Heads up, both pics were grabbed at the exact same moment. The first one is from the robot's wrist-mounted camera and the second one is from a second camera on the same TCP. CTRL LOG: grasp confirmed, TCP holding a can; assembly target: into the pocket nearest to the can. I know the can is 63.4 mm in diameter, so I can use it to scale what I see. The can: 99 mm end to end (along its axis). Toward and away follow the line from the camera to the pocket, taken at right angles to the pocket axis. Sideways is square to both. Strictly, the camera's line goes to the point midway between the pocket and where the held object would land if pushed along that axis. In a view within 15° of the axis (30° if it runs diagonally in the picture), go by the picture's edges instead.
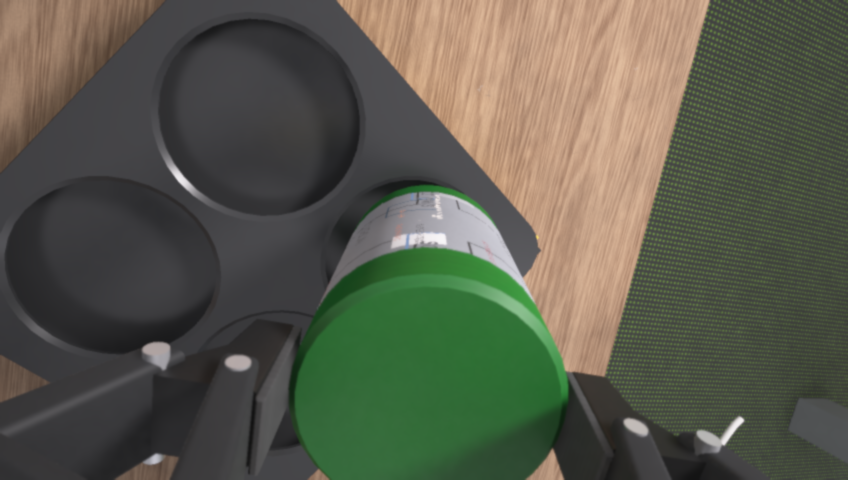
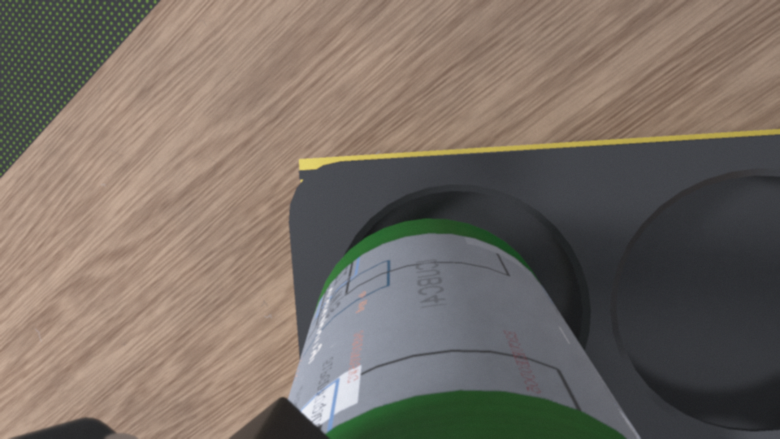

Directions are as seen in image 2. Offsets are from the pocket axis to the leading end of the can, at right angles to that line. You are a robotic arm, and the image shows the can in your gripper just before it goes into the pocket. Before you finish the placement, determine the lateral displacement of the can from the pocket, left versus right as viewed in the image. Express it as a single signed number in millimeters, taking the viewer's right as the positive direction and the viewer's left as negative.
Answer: -6 mm
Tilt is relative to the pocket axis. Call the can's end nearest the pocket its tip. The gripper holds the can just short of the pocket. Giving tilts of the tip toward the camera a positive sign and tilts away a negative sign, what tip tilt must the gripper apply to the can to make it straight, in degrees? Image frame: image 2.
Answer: -8°
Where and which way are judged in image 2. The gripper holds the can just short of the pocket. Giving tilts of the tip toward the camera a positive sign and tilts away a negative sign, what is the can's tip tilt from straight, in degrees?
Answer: +8°
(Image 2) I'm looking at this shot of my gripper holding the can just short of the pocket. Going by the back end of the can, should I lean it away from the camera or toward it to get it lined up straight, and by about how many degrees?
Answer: Toward the camera, 8°
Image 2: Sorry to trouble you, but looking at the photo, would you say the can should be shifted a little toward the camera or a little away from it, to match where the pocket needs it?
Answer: toward
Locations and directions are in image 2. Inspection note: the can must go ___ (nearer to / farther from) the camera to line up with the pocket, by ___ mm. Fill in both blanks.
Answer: Nearer to, 2 mm
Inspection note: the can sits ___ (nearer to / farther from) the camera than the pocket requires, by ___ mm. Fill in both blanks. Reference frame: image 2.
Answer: Farther from, 2 mm
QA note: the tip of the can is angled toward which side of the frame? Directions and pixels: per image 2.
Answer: Left
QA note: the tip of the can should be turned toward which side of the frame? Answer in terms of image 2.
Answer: Right
